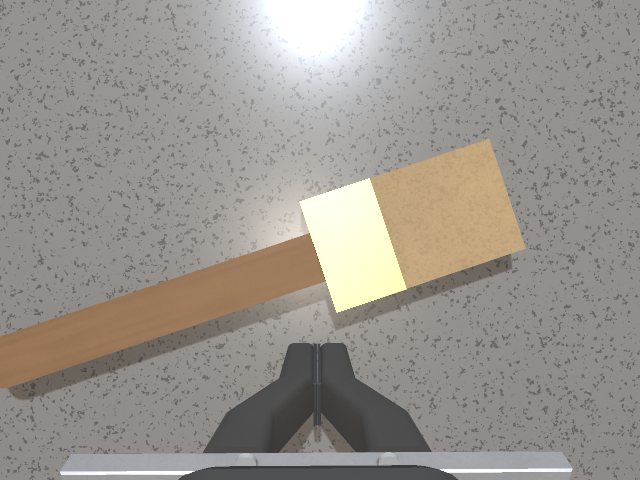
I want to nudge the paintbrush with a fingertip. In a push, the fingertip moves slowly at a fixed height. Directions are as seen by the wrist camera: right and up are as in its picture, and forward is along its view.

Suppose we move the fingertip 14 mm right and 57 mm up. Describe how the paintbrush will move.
It slides, and turns counterclockwise by about 20° (seen from above).
